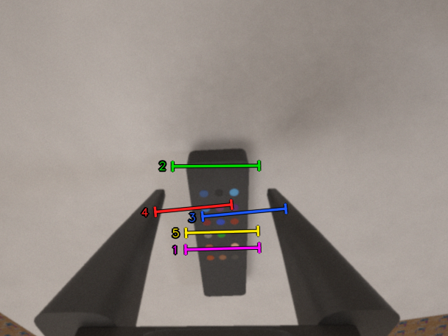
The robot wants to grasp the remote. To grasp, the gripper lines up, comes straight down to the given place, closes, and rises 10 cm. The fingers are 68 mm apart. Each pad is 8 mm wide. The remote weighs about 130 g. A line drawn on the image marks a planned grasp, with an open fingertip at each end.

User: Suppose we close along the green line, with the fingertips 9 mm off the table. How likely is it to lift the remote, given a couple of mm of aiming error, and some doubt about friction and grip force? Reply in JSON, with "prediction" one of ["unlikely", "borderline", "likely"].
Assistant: {"prediction": "likely"}
